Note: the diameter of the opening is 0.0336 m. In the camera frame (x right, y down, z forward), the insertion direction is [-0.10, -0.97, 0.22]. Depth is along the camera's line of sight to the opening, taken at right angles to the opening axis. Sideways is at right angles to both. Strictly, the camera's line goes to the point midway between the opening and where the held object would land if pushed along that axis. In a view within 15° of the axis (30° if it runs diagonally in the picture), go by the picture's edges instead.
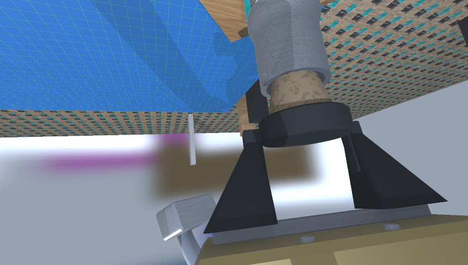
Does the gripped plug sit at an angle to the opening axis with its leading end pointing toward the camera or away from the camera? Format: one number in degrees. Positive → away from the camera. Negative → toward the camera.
0.0
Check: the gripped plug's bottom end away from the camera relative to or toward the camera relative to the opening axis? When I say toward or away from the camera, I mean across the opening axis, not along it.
Toward
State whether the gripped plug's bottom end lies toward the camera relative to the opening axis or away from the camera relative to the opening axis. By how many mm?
Toward, 5.8 mm
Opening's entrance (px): [294, 85]
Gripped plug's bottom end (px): [294, 81]
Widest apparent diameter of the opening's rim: 60 px
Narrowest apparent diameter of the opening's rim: 23 px
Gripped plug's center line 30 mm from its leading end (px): [303, 133]
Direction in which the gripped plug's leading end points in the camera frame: [-0.10, -0.97, 0.22]
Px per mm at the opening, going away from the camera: 0.7
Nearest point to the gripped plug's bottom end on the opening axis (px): [294, 85]
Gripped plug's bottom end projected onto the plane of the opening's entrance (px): [294, 81]
